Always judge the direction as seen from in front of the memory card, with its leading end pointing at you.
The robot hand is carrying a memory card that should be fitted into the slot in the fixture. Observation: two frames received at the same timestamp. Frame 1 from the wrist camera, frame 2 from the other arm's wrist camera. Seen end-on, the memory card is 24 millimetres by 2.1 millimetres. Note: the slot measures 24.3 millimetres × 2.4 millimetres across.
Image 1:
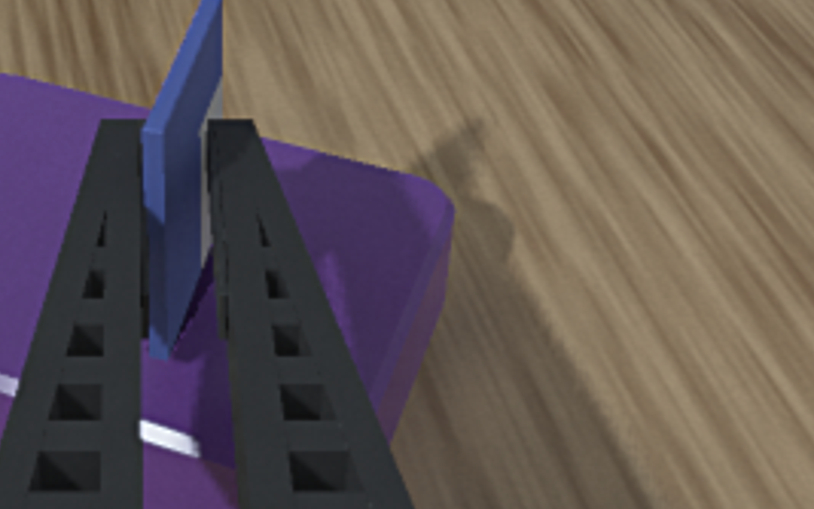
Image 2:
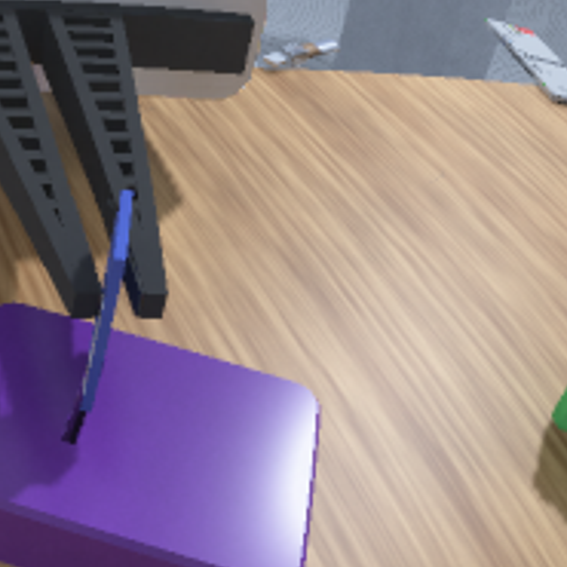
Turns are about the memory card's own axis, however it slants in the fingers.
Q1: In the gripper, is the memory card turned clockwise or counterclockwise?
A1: counterclockwise
